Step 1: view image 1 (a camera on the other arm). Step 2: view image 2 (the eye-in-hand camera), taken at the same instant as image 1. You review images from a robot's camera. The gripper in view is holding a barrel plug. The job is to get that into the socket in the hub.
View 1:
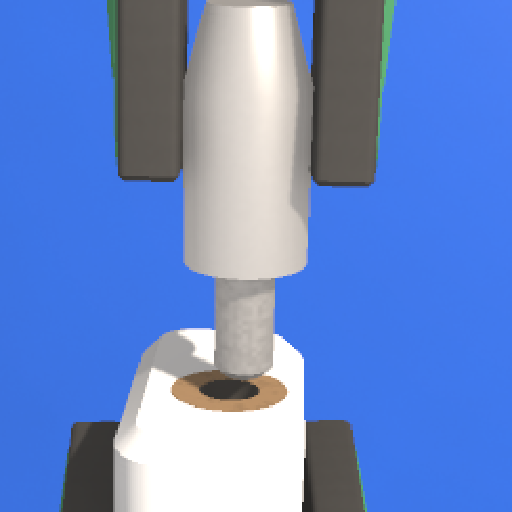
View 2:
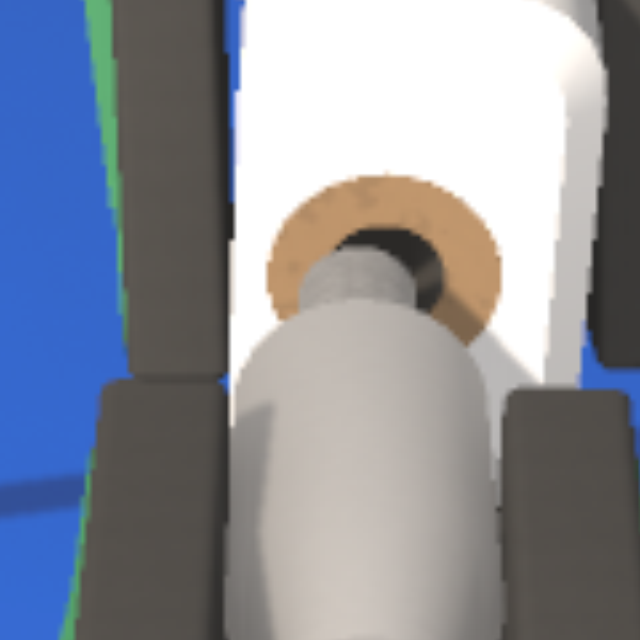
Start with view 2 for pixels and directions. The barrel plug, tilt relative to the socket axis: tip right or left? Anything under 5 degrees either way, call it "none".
none
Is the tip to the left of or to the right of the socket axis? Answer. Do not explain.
Left
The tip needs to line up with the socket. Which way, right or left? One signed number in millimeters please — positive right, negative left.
+1
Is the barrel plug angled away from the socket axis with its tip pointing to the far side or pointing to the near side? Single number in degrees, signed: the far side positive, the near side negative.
+2
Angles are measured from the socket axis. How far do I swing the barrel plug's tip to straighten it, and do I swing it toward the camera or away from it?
2°, toward the camera
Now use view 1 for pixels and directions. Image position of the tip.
(243, 372)
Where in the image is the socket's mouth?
(229, 390)
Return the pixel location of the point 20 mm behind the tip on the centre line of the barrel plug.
(246, 162)
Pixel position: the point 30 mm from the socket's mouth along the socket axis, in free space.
(237, 68)
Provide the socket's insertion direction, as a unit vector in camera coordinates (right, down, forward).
[-0.03, 0.93, 0.37]
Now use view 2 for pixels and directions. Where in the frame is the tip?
(357, 290)
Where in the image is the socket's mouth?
(384, 277)
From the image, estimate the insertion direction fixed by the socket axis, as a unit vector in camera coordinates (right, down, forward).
[-0.04, -0.54, 0.84]
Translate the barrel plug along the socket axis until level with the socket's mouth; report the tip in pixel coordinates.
(357, 268)
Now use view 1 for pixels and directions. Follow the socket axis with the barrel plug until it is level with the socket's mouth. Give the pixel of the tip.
(243, 392)
